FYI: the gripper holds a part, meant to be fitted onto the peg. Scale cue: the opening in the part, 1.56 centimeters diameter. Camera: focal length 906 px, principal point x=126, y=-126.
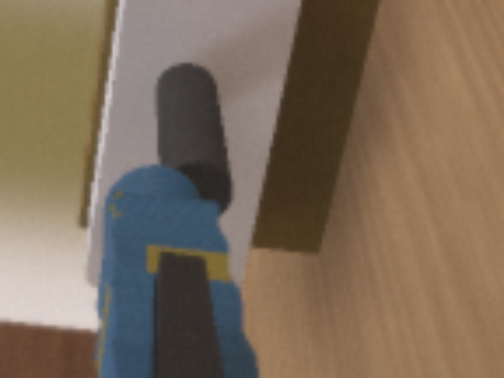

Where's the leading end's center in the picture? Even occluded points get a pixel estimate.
x=153, y=211
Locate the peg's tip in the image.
x=196, y=192
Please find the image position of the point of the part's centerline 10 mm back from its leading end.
x=155, y=239
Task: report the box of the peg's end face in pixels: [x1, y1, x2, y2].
[160, 161, 233, 223]
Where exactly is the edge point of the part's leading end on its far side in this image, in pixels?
x=156, y=257
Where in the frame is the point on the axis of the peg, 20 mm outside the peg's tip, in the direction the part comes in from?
x=204, y=266
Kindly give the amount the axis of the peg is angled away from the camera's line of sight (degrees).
38
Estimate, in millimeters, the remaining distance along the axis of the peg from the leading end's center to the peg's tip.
7.4 mm
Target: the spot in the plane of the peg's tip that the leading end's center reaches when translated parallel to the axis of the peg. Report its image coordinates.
x=152, y=186
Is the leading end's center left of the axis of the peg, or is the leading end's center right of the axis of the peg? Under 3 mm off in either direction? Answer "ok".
Left
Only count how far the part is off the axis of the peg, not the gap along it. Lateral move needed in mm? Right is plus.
8.6 mm
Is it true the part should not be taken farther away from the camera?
No
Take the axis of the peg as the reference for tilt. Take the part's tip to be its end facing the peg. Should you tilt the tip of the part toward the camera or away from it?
toward
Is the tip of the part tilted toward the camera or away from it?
away
